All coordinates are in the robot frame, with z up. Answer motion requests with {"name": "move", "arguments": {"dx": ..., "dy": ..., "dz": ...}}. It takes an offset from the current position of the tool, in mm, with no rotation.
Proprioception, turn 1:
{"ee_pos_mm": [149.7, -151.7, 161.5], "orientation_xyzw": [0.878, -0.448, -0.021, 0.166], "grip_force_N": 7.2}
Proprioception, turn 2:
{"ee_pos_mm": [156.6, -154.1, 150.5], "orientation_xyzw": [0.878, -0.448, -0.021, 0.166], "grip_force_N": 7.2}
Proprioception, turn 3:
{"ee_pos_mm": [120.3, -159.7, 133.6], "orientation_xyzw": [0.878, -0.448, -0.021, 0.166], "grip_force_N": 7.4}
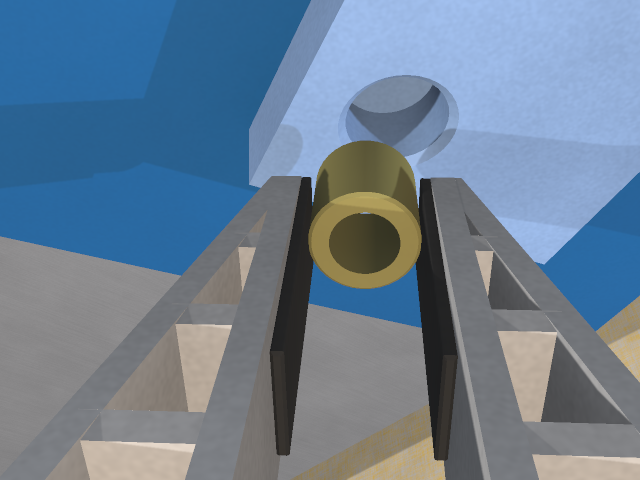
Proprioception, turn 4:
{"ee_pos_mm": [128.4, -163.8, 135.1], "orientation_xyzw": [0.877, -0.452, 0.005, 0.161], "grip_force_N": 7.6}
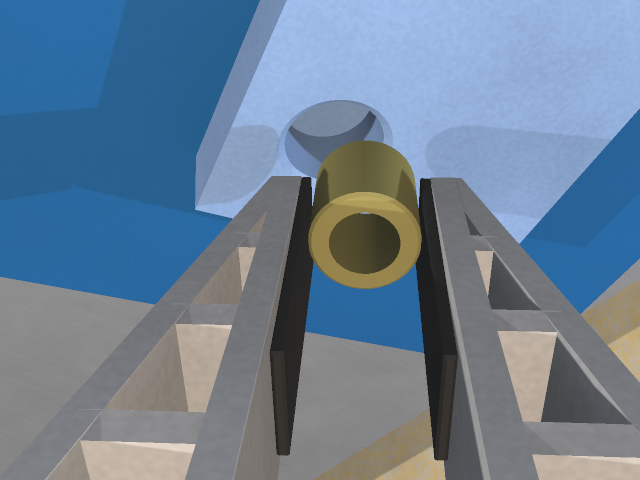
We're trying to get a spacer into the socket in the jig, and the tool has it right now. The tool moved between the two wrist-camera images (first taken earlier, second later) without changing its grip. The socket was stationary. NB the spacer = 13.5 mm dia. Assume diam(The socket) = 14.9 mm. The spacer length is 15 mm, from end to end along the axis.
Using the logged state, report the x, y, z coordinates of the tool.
[128.4, -163.8, 135.1]
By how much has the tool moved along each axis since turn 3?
[8.1, -4.1, 1.5]
